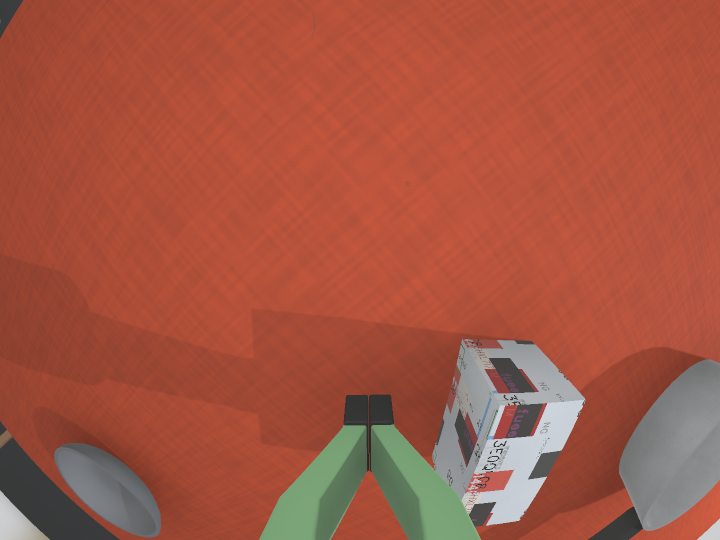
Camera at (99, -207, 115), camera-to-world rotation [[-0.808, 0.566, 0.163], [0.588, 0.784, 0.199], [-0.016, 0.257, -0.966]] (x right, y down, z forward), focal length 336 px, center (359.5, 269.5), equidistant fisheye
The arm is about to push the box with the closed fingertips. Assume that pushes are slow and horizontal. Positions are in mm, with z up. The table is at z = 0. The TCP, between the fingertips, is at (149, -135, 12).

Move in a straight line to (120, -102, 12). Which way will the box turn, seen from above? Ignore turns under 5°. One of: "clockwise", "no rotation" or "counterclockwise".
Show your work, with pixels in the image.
The push goes from (368, 420) to (470, 433).
In the image, it goes mostly right.
The center of mass is at (495, 436). Projected to the push's height, it's at (488, 421).
The push's line passes below the center of mass.
Pushing right, below the center of mass, turns it counterclockwise.
Answer: counterclockwise

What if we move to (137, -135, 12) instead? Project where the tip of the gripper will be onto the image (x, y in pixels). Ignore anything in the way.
(394, 406)

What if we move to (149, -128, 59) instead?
(383, 530)
